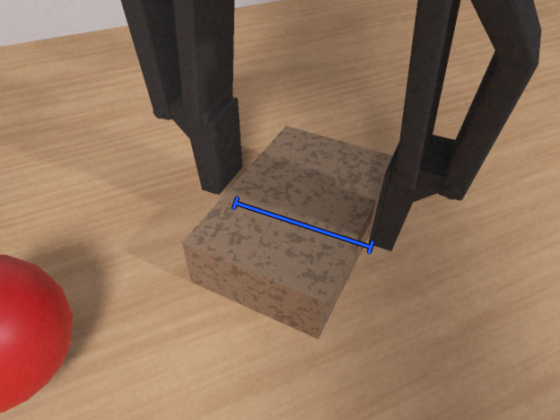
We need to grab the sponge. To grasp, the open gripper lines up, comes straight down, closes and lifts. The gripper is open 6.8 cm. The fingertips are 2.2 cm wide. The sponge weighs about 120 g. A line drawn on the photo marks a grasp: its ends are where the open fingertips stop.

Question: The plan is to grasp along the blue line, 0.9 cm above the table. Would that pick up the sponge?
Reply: Yes
